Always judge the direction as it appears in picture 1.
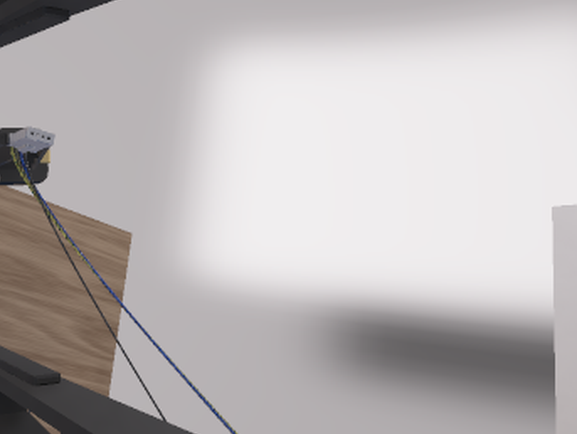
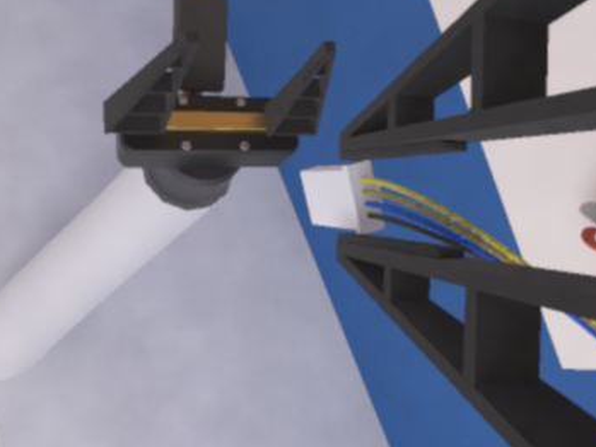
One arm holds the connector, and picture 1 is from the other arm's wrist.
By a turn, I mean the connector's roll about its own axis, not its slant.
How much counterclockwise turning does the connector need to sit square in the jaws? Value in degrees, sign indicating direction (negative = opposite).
16

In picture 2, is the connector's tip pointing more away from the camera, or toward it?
Away
